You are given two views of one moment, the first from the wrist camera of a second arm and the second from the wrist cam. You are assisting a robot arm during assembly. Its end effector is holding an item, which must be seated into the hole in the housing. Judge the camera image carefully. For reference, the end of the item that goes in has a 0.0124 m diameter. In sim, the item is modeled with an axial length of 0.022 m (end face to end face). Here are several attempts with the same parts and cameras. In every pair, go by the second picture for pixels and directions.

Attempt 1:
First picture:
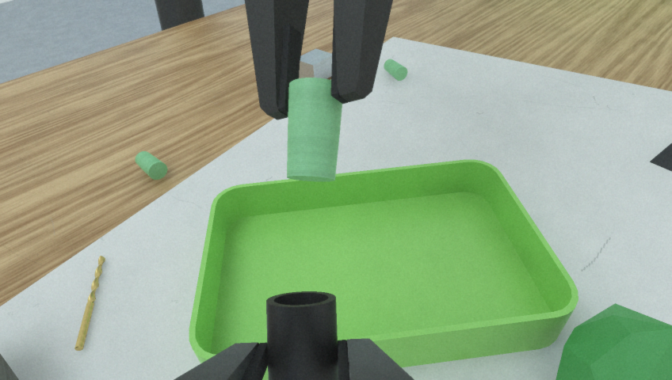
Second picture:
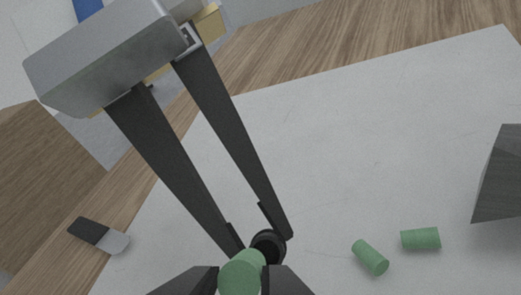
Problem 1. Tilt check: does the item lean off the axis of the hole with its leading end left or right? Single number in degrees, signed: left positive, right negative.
-3

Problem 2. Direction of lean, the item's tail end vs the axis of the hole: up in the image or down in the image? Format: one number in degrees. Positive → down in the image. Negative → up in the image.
5

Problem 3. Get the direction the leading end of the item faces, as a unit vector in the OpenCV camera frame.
[0.12, 0.12, 0.99]

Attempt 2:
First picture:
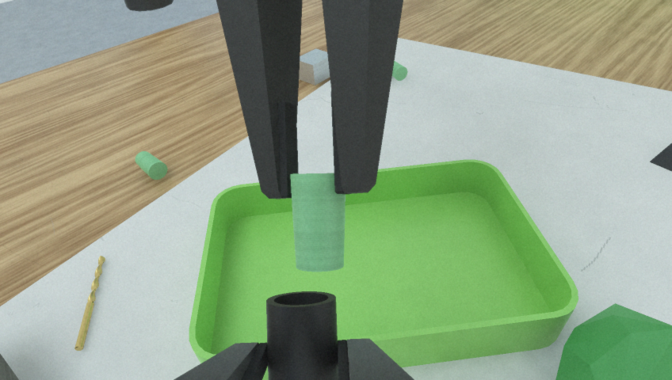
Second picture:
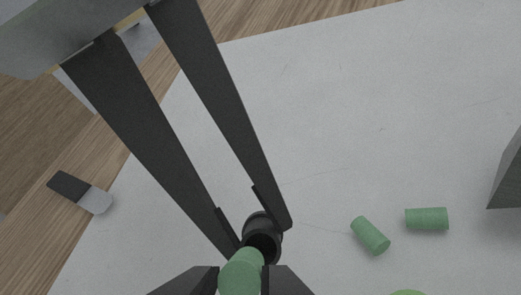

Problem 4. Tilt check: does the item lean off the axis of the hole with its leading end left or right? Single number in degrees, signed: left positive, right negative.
-4

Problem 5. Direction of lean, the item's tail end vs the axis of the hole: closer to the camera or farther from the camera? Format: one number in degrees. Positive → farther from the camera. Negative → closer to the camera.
-3

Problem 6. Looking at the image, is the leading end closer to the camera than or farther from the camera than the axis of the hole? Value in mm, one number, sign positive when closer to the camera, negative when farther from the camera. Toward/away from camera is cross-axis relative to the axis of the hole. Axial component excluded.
-3

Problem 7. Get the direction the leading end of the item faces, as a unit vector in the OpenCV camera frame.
[0.09, 0.09, 0.99]

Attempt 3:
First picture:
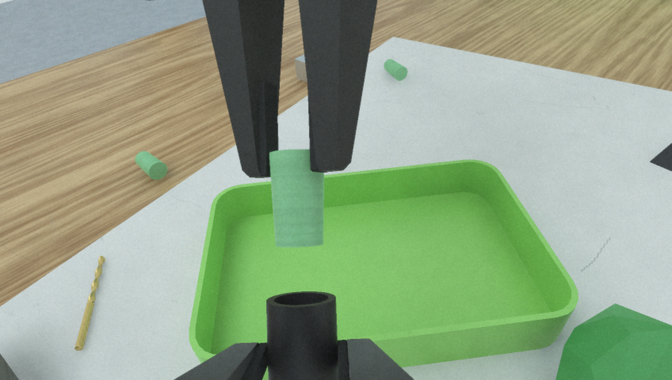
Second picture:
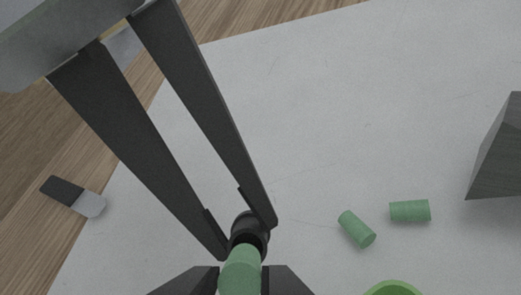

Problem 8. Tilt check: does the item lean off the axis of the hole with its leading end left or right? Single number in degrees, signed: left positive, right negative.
0

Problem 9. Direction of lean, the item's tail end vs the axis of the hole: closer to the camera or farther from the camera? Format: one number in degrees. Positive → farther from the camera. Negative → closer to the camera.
0

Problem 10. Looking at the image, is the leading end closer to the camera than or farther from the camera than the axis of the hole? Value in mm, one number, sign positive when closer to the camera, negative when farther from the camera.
0

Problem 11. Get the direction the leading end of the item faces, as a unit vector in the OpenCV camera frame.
[0.02, 0.02, 1.00]
